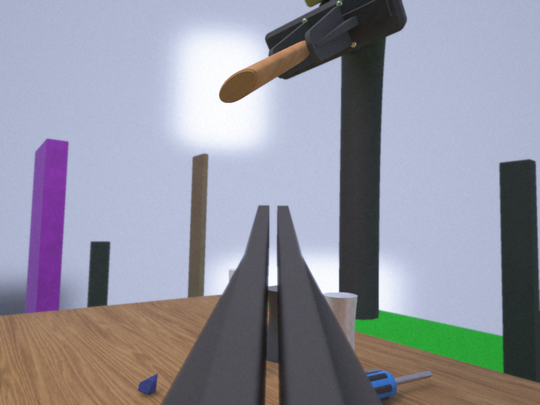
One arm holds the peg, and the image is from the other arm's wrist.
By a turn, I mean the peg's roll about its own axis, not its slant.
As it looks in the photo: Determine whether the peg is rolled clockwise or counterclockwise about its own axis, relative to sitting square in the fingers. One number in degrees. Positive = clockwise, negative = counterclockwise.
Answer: -11
